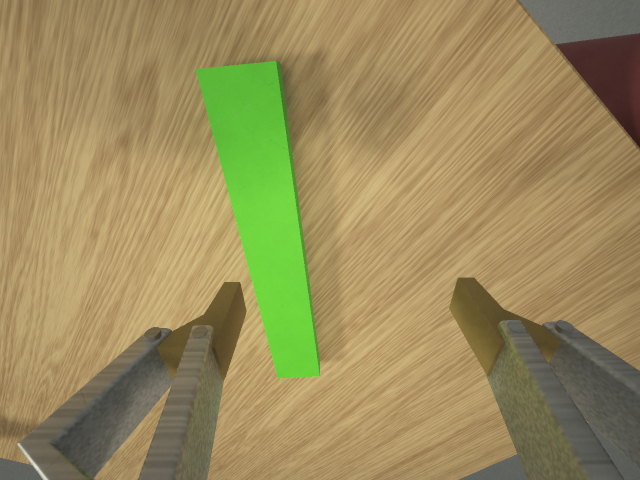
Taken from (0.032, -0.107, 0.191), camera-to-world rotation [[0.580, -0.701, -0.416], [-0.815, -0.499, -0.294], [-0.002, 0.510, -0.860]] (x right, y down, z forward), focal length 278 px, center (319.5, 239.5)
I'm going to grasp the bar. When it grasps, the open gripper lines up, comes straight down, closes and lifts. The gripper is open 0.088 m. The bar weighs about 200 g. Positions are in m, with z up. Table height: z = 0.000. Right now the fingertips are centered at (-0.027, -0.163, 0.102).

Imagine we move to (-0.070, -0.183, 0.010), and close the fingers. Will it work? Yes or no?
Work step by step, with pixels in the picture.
Open fingertips: (269, 262) and (380, 260)
Their height above the table: 0.010 m
Way in: a finger hits the bar at (260, 277).
Answer: No
